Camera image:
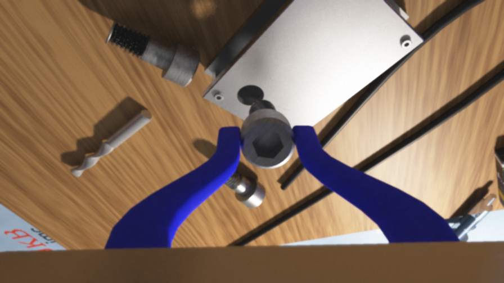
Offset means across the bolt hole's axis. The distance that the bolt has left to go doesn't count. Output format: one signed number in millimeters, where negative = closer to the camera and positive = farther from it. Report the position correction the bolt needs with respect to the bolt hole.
1
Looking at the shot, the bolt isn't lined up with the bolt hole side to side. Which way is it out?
Right
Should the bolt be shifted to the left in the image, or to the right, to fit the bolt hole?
It should be shifted to the left.
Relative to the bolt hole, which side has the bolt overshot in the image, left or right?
Right
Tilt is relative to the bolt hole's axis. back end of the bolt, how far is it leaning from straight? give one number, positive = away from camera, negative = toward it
-27°
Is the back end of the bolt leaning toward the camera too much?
Yes
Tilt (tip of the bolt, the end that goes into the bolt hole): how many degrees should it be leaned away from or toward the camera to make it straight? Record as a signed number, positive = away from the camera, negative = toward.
-27°
